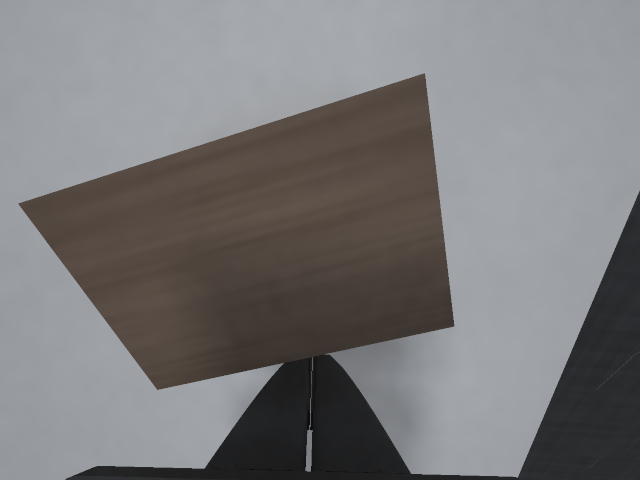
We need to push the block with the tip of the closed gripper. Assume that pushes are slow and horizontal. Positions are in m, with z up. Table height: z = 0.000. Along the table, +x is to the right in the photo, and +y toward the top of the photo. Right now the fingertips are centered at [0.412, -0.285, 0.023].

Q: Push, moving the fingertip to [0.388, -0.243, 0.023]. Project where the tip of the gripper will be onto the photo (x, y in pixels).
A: [243, 273]

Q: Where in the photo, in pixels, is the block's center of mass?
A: [277, 224]

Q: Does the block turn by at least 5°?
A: Yes

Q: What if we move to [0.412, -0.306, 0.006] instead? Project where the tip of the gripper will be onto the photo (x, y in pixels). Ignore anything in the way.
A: [313, 363]

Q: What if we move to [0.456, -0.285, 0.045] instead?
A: [439, 414]

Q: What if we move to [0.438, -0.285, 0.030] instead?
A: [378, 375]
